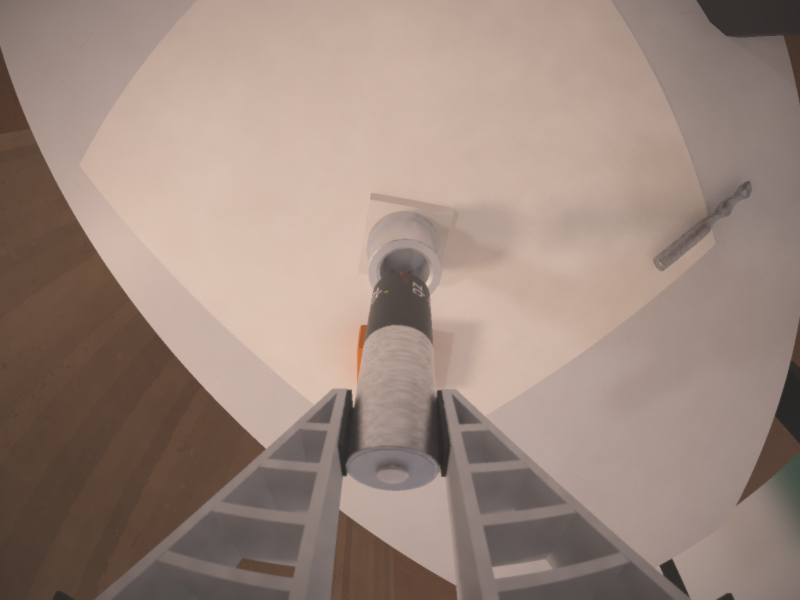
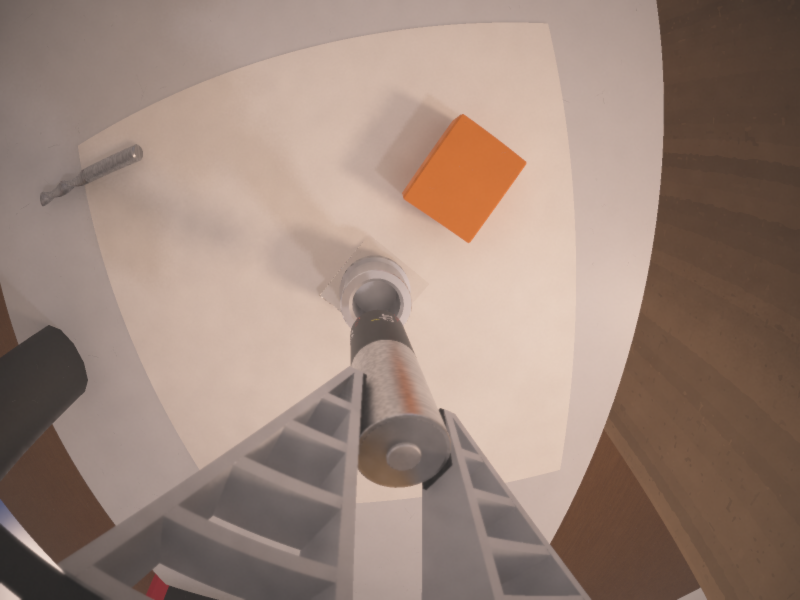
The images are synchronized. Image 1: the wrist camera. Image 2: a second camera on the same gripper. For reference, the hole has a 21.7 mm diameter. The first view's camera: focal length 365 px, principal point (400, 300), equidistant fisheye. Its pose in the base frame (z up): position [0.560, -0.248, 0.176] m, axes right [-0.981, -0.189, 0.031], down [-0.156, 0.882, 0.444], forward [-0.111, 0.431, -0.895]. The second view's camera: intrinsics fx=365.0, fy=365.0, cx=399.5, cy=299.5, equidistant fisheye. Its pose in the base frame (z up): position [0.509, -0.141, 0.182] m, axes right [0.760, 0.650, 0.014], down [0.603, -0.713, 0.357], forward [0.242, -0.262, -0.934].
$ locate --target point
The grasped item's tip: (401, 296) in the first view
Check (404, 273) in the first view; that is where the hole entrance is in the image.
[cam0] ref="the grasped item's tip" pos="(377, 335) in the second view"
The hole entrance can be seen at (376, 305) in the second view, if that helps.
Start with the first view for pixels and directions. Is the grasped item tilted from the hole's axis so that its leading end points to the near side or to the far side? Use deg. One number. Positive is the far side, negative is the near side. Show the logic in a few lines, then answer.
Leading end at (401, 296)
50 mm back along its center line: (395, 404)
If it were straight, that would be at (403, 402)
The difference has a component of 1.8 px to the far side
At about 2.51 px/mm, that's 1.8 / 2.51 = 0.7 mm
Its back end leans asin(0.7 / 50) = 1° that way, so its leading end points to the near side
So: -1

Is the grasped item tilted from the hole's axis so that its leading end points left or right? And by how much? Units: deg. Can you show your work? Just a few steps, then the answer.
Leading end at (401, 296)
50 mm back along its center line: (395, 404)
If it were straight, that would be at (403, 402)
The difference has a component of 7.6 px left
At about 3.9 px/mm, that's 7.6 / 3.9 = 1.9 mm
Its back end leans asin(1.9 / 50) = 2° that way, so its leading end points right
So: 2° right

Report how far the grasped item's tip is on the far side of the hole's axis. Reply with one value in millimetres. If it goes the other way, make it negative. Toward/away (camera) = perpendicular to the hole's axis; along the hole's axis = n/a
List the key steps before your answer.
The first view: leading end at (401, 296), hole at (404, 273)
The second view: leading end at (377, 335), hole at (376, 305)
Let g be the gap along the axis, d the offset away from the first view's camera, and s the offset to the right in the first view
s ≈ -1.7 mm
In the first view it looks 8.5 mm out along the axis: 0.48 g + 0.87 d + 0.01 s = 8.5
In the second view it looks 11.5 mm out along the axis: 0.28 g - 0.81 d - 0.51 s = 11.5
Solving: g = 25.5 mm, d = -4.3 mm
So: -4.3

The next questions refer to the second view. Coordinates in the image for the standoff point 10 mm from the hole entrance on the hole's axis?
(377, 312)

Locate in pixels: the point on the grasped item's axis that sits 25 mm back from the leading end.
(383, 363)

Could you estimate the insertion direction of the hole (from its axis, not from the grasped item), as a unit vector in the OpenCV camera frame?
[-0.09, -0.27, 0.96]

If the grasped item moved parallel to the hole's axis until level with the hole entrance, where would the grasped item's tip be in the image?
(375, 315)

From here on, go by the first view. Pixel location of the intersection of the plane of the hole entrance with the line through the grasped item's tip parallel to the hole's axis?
(400, 264)
